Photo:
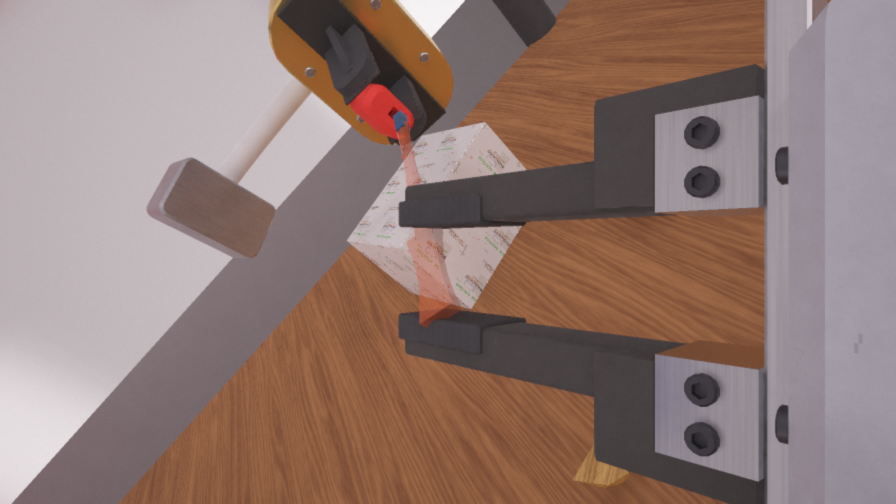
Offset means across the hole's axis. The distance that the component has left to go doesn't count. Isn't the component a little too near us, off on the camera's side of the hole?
Yes
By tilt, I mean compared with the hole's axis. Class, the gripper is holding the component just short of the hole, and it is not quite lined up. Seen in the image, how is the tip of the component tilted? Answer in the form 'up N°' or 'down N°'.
up 28.7°
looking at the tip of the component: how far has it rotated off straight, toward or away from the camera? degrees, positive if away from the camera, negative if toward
+14.8°
